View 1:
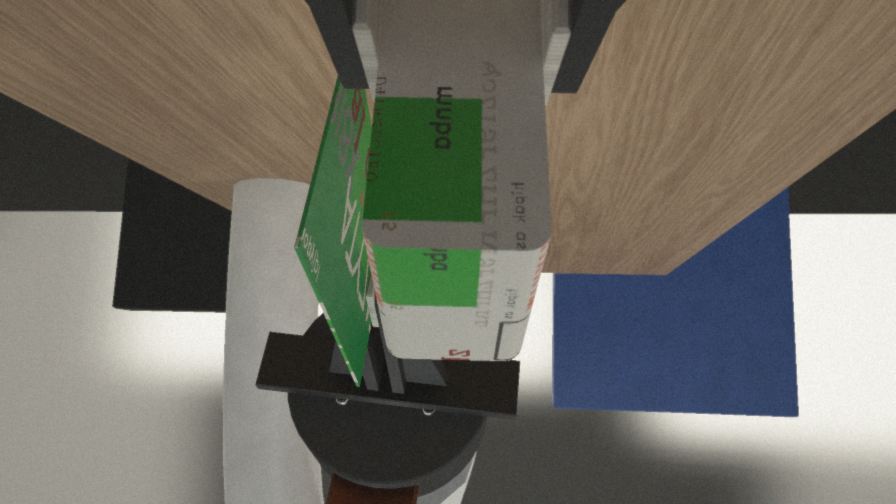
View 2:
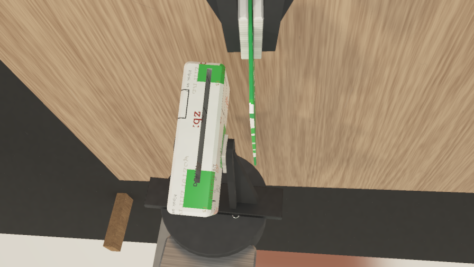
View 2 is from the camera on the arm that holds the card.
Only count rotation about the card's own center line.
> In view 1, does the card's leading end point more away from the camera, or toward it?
Toward

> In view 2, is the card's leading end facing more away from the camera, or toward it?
Away

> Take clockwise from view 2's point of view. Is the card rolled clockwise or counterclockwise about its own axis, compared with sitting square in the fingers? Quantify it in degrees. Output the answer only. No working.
0 degrees
